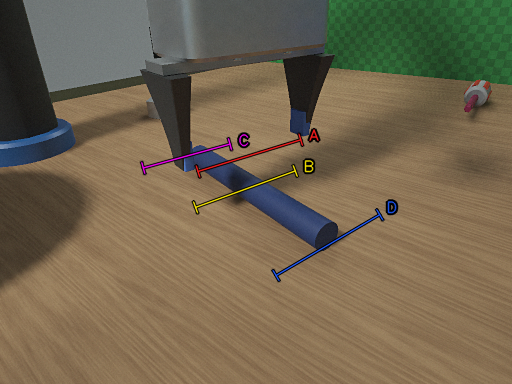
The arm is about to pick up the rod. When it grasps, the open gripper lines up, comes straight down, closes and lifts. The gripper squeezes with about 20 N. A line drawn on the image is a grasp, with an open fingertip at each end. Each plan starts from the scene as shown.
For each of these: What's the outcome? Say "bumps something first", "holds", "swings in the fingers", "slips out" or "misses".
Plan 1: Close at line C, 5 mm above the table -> misses
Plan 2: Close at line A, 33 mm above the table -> misses
